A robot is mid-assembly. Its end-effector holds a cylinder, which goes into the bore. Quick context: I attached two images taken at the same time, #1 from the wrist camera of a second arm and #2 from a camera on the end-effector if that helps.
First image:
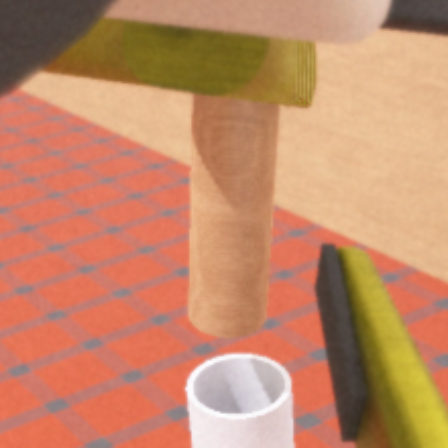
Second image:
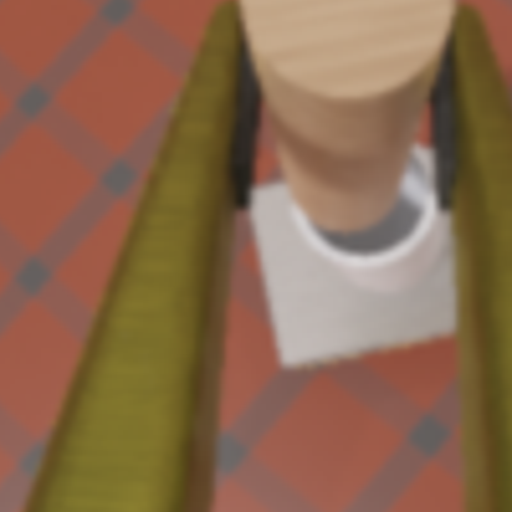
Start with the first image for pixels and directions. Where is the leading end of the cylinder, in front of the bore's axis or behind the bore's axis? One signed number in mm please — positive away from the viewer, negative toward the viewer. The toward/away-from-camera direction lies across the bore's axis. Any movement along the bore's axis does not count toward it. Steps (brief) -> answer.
Leading end at (227, 314), bore at (238, 385)
Gap along the axis ≈ 22.2 mm
Pushed straight in, it lands at (232, 384)
Its miss has a component of 0.5 px away from the viewer
Scale that way ≈ 2.36 px/mm
Offset = 0.5 / 2.36 = 0.2 mm
=> 0.2
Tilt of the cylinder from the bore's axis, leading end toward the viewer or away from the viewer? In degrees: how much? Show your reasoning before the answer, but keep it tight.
If it were straight, the cylinder would be seen about 56° from end-on
It's seen about 55° from end-on
Its tail end leans 56 - 55 = 1° toward the viewer, so its leading end points away from the viewer
=> away, 1°
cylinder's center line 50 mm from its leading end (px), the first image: (234, 133)
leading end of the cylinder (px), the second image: (344, 174)
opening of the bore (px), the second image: (364, 193)
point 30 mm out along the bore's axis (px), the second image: (349, 164)
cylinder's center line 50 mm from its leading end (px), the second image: (345, 104)
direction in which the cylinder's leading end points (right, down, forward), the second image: [-0.01, 0.31, 0.95]
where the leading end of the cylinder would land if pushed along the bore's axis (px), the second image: (355, 194)
